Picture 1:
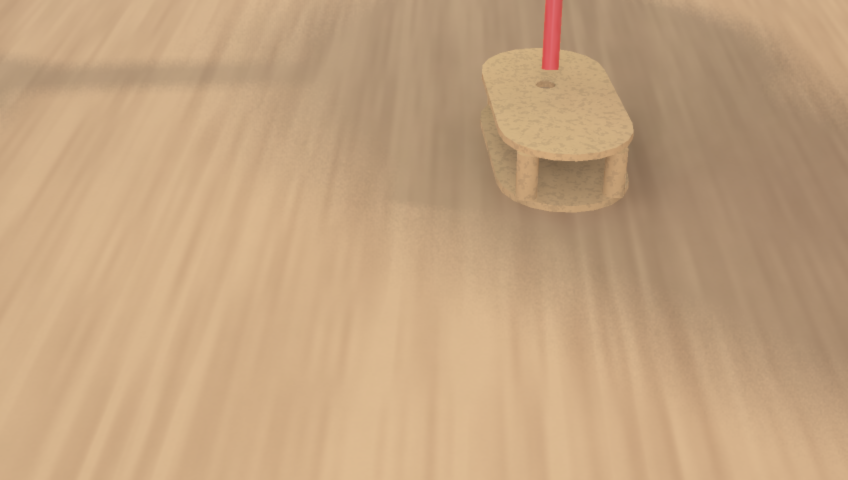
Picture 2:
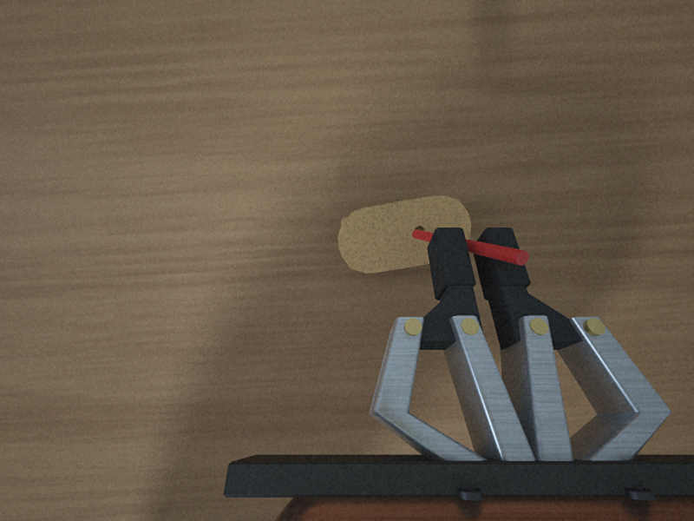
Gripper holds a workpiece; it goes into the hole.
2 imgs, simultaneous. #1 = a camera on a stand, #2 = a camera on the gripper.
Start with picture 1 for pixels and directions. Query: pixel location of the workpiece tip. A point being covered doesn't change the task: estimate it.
[550, 69]

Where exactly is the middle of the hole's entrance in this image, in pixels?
[545, 84]

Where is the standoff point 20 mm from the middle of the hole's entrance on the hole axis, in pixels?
[549, 7]

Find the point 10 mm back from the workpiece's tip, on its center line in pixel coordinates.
[552, 27]

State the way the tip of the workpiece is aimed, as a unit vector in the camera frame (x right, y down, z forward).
[-0.03, 0.97, 0.24]

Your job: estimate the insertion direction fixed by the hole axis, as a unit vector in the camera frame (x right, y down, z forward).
[-0.01, 0.86, 0.50]

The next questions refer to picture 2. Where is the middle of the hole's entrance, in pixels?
[419, 230]

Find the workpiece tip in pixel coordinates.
[416, 234]

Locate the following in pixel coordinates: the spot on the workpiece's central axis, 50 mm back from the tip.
[502, 253]

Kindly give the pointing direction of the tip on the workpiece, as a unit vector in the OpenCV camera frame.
[-0.29, -0.20, 0.94]

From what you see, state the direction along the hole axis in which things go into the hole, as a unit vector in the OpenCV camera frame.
[0.00, -0.20, 0.98]

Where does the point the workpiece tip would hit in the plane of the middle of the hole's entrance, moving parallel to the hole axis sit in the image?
[413, 232]

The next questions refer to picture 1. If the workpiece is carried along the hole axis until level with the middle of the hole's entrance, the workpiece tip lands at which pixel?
[548, 89]

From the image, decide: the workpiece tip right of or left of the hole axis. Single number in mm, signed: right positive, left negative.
+0.9

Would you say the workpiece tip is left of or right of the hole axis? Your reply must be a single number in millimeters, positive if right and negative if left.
+0.9

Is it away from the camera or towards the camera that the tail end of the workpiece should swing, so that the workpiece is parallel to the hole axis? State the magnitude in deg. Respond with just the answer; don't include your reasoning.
Towards, 17°

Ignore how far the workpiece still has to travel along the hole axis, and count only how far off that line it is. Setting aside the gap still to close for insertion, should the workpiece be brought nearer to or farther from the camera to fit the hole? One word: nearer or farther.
farther

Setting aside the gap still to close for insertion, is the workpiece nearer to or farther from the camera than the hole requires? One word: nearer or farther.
nearer

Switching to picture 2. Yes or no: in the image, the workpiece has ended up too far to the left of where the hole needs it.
Yes

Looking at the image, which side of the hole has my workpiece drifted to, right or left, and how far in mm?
Left, 2.9 mm
